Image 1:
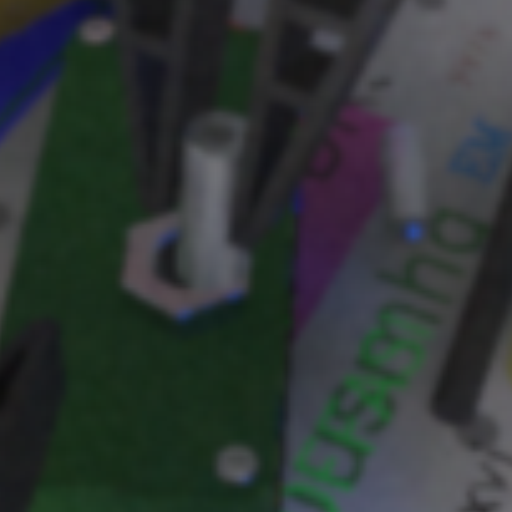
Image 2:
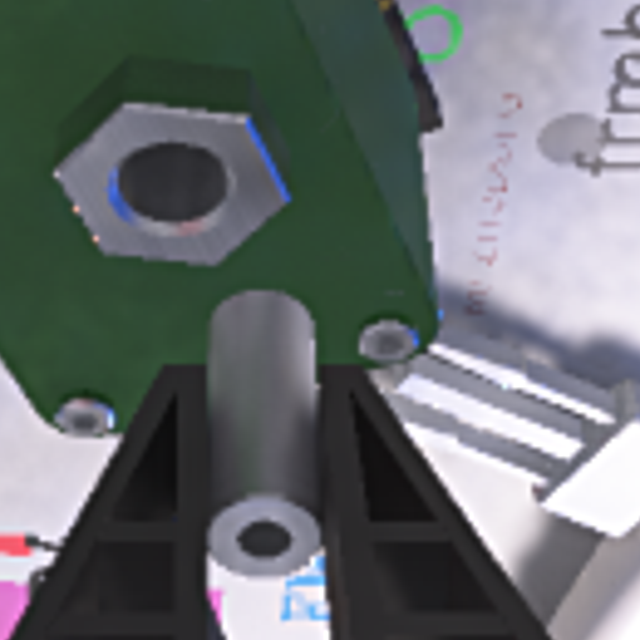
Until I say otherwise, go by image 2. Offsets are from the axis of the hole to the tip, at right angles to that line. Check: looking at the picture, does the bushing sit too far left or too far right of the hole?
Too far right
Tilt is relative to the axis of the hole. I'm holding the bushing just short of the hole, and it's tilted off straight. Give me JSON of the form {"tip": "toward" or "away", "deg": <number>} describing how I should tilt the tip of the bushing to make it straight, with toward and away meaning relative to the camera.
{"tip": "toward", "deg": 8}
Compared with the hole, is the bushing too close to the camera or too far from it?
Too far
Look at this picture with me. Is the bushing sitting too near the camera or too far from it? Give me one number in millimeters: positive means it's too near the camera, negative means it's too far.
-7.1 mm
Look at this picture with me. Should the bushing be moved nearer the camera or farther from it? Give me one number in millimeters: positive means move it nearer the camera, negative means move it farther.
+7.1 mm
